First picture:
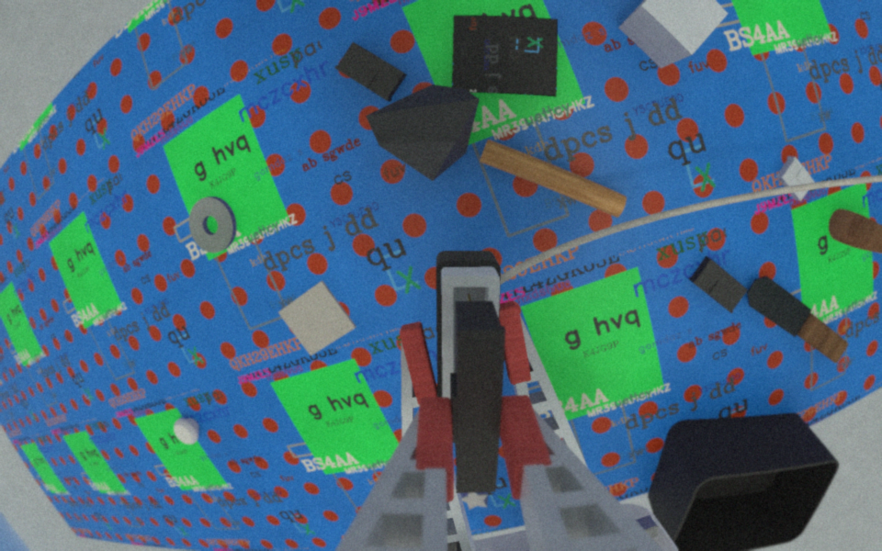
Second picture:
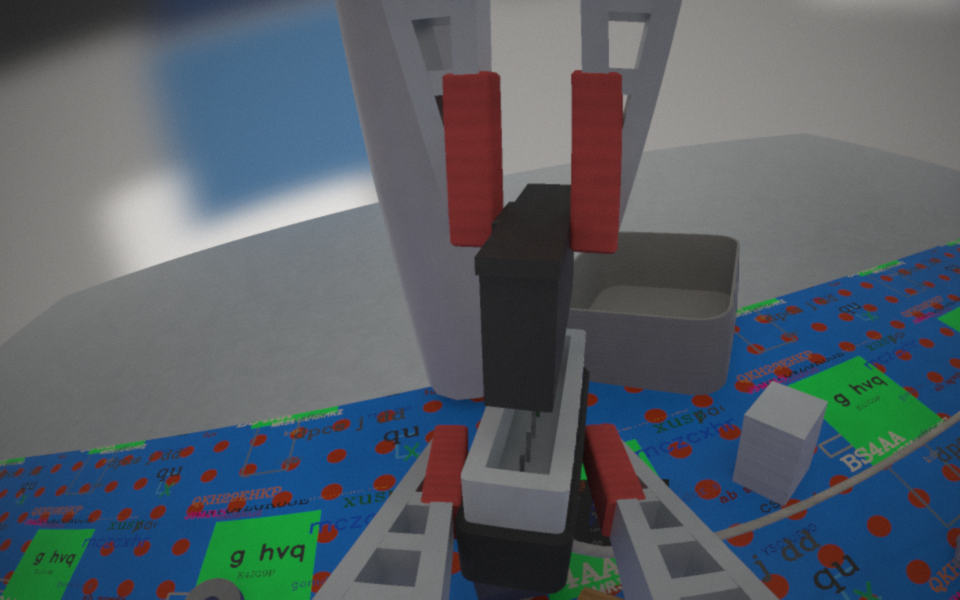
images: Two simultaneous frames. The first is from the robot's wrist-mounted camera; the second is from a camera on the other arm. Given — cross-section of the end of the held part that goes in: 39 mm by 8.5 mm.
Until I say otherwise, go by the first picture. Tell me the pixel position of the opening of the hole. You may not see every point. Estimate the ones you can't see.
[469, 357]
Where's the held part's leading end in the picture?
[472, 376]
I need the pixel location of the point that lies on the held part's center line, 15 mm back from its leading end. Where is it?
[477, 408]
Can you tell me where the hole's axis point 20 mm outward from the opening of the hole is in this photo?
[475, 396]
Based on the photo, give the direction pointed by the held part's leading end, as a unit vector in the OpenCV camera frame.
[-0.01, -0.27, 0.96]
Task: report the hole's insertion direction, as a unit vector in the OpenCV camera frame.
[-0.01, -0.27, 0.96]
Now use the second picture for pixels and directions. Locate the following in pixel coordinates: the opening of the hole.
[536, 389]
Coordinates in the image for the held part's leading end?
[538, 335]
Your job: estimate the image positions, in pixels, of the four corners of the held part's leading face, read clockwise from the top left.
[528, 285], [572, 288], [552, 414], [484, 407]
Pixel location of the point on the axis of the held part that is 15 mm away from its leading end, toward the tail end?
[539, 244]
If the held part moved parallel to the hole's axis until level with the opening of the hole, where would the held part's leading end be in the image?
[536, 389]
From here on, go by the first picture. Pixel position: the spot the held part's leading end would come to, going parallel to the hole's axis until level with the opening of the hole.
[469, 357]
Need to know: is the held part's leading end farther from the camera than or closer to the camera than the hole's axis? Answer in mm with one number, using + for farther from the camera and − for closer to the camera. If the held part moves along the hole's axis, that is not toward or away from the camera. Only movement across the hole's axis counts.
0.0
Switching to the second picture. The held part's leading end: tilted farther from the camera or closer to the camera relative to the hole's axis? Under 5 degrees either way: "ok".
ok
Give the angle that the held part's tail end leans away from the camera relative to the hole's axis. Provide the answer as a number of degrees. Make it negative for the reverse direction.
0
